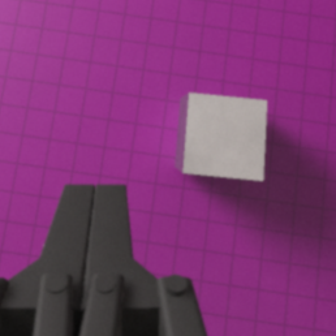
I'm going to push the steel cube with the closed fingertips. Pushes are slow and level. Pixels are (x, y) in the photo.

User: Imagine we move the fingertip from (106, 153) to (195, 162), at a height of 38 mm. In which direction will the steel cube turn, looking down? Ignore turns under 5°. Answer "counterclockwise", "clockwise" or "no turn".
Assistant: counterclockwise
